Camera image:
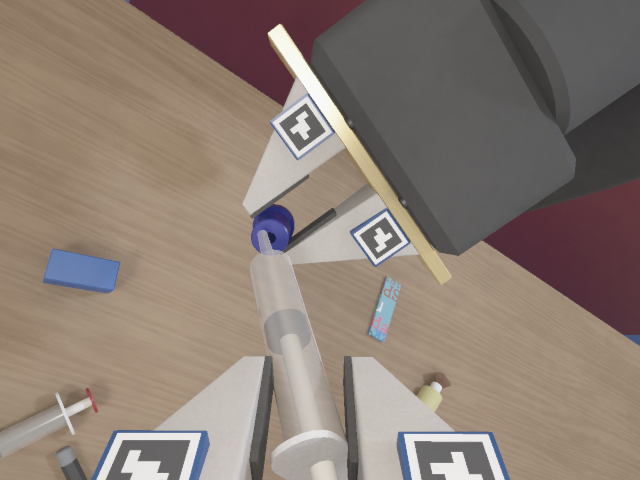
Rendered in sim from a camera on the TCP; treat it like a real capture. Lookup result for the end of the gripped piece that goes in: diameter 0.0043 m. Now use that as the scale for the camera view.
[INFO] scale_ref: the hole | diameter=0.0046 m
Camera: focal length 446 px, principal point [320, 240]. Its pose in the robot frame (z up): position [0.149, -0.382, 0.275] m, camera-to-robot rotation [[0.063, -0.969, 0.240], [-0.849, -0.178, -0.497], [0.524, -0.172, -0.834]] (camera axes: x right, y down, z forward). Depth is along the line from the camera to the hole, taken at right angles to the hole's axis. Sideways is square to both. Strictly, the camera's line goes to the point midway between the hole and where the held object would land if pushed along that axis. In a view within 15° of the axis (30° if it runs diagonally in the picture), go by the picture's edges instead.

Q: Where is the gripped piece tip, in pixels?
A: [262, 233]
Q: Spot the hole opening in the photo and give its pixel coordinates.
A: [269, 237]
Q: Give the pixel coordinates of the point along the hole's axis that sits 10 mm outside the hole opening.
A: [267, 245]
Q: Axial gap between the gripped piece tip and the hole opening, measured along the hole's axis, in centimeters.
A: 0.81 cm
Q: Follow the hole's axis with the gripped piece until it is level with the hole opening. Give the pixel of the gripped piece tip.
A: [264, 228]
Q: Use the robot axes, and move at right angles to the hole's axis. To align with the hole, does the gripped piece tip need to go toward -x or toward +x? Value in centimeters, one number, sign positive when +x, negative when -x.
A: -0.31
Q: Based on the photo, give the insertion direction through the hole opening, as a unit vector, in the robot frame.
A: [0.49, -0.41, -0.77]
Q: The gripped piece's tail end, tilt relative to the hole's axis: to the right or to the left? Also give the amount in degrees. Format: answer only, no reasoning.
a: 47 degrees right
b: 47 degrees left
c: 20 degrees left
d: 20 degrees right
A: d
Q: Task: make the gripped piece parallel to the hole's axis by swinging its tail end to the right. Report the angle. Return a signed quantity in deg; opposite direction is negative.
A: -20
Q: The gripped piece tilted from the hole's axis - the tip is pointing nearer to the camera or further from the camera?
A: Nearer
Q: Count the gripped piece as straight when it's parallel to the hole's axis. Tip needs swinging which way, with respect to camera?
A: Away from the camera.
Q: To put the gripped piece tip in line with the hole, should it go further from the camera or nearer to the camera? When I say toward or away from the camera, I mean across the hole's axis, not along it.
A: Further
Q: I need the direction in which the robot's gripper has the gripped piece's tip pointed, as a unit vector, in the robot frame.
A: [0.75, -0.06, -0.66]
